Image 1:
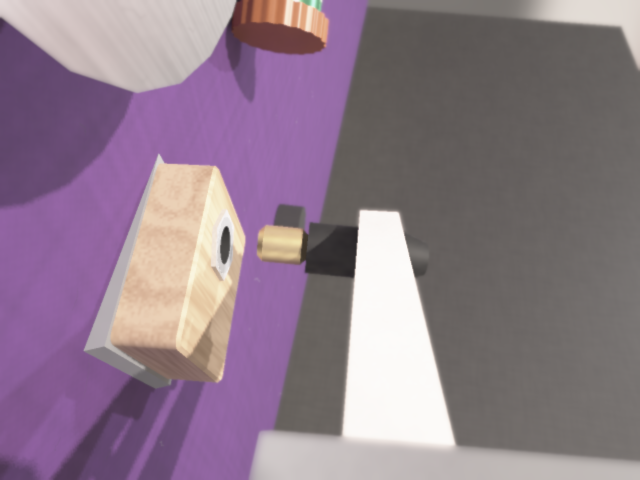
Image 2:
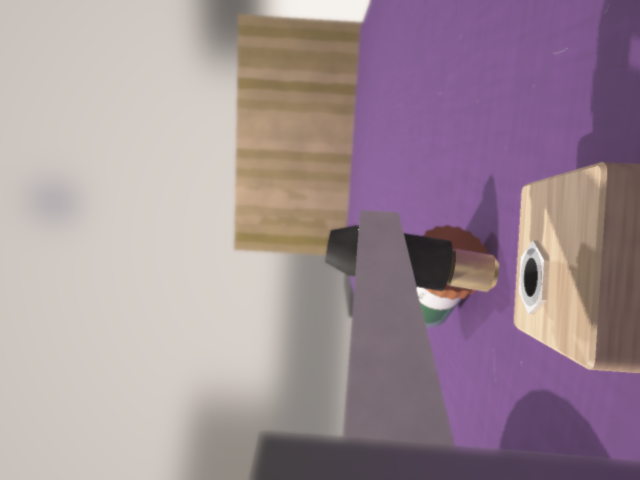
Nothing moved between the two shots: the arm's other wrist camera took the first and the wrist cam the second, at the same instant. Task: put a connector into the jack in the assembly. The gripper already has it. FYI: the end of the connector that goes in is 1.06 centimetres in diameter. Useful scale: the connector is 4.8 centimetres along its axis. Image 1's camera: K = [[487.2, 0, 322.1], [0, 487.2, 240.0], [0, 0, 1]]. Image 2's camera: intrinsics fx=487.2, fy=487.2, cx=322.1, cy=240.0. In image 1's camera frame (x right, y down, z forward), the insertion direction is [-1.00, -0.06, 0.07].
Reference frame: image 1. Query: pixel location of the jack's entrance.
(225, 245)
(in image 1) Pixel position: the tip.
(258, 242)
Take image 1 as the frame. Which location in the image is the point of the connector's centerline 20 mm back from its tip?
(327, 249)
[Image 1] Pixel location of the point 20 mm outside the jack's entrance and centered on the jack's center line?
(294, 249)
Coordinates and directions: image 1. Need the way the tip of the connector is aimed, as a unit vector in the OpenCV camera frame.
[-0.99, -0.10, -0.03]
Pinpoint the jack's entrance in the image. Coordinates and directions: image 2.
(530, 277)
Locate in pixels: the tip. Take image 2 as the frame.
(494, 274)
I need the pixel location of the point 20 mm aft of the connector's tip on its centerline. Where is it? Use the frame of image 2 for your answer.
(424, 262)
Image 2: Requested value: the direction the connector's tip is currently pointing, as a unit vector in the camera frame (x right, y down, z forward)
[0.98, 0.17, -0.07]
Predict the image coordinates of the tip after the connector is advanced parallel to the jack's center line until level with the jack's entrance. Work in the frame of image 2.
(528, 276)
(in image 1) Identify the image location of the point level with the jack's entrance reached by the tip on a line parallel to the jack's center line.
(226, 240)
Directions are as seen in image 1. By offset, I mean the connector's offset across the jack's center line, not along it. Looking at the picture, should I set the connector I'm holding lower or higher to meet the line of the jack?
lower
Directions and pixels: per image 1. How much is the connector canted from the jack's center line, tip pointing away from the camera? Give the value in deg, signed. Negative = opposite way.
-6
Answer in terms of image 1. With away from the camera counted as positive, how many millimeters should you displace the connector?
-1 mm
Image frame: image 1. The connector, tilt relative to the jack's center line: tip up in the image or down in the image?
Up
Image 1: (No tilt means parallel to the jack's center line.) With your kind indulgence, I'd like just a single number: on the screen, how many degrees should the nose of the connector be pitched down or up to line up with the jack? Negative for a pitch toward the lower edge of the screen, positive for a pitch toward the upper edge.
-2°
